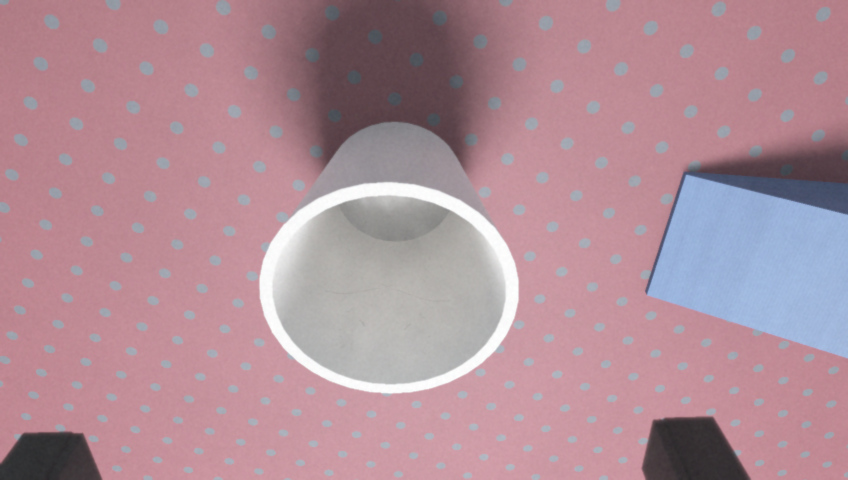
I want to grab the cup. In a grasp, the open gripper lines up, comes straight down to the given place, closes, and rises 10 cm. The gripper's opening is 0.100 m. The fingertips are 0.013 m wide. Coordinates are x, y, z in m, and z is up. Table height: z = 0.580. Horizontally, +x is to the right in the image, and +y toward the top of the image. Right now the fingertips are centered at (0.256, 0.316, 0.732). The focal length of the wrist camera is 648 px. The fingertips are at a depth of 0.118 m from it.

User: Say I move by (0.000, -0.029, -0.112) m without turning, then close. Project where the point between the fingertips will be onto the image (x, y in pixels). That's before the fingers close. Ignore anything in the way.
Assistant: (393, 251)

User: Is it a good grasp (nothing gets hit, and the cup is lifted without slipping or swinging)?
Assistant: Yes

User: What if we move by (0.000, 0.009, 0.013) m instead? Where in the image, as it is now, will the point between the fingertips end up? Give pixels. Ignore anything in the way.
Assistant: (363, 478)

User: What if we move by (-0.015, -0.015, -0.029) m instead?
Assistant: (316, 394)

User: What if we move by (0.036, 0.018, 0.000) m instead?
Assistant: (582, 373)

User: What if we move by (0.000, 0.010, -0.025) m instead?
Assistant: (375, 322)

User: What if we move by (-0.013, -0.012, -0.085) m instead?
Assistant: (343, 254)
